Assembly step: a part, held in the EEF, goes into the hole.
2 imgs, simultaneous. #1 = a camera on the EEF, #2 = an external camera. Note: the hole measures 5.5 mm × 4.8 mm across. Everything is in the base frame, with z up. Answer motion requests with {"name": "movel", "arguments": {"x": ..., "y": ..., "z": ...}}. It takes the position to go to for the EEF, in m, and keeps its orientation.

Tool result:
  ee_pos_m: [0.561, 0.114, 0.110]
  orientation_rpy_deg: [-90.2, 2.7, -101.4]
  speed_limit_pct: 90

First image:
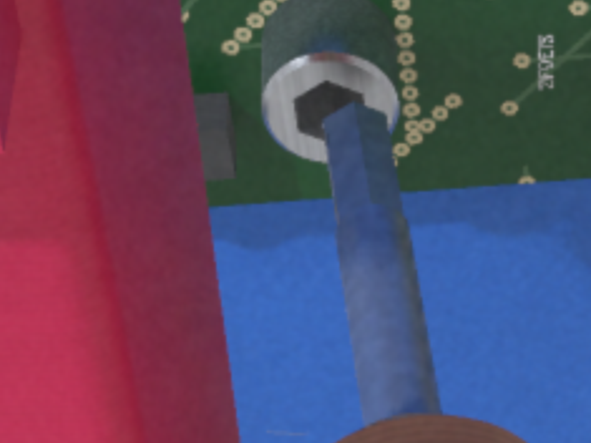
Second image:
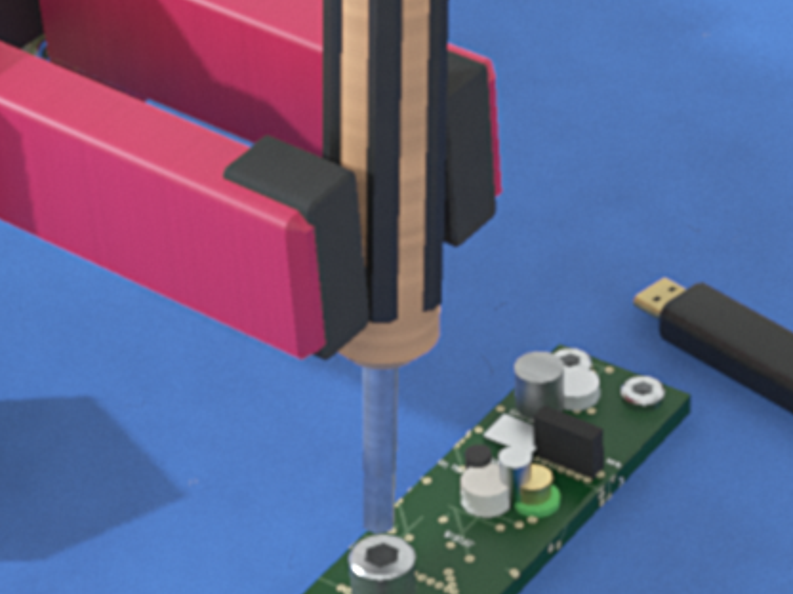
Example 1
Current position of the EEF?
[0.561, 0.114, 0.110]
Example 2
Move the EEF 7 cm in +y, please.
{"name": "movel", "arguments": {"x": 0.561, "y": 0.184, "z": 0.110}}
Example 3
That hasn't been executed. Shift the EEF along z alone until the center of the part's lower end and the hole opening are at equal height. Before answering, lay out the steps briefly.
Now at [0.561, 0.114, 0.110]
Move by [0.000, 0.000, -0.003]
x: 0.561 + 0.000 = 0.561
y: 0.114 + 0.000 = 0.114
z: 0.110 - 0.003 = 0.107
Answer: {"name": "movel", "arguments": {"x": 0.561, "y": 0.114, "z": 0.107}}
